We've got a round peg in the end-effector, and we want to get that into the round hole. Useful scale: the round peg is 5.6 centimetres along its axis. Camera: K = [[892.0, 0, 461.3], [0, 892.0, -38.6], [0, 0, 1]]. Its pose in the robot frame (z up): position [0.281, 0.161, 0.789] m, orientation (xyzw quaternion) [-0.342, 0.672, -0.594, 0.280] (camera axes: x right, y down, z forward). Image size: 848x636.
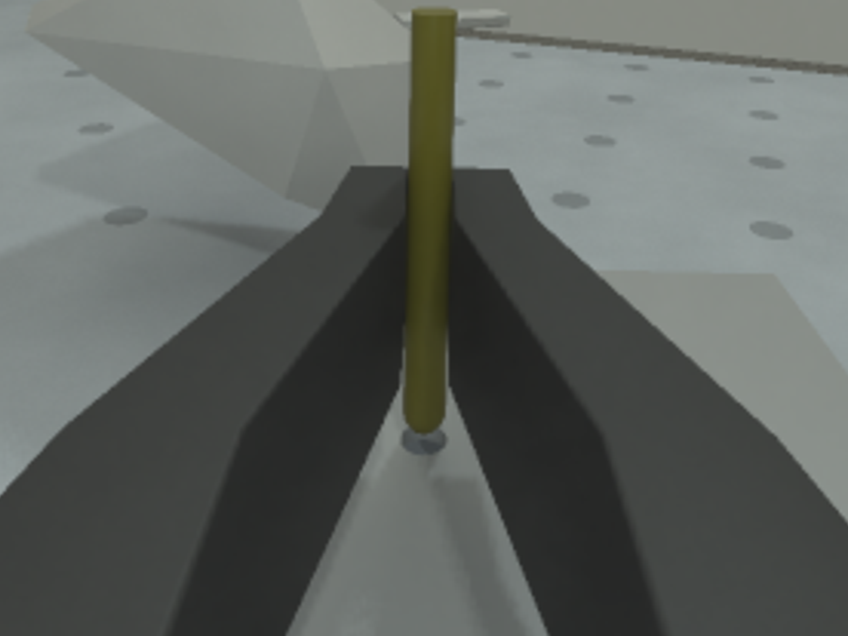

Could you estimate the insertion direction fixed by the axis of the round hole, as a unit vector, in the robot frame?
[0.00, 0.00, -1.00]
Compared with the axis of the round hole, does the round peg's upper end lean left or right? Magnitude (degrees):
0.1° left
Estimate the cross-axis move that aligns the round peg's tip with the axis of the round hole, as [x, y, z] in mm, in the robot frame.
[0.0, 0.1, 0.0]
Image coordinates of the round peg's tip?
(423, 429)
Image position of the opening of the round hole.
(423, 439)
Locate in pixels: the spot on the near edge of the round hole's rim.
(423, 455)
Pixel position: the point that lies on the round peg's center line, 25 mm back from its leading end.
(428, 249)
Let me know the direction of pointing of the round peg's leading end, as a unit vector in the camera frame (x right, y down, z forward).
[-0.03, 0.99, 0.14]
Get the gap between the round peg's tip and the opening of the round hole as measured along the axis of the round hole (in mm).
1.4
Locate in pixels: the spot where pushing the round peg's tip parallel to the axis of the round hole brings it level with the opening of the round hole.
(423, 439)
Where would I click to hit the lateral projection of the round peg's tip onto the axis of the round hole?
(423, 429)
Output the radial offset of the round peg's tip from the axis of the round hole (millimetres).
0.1
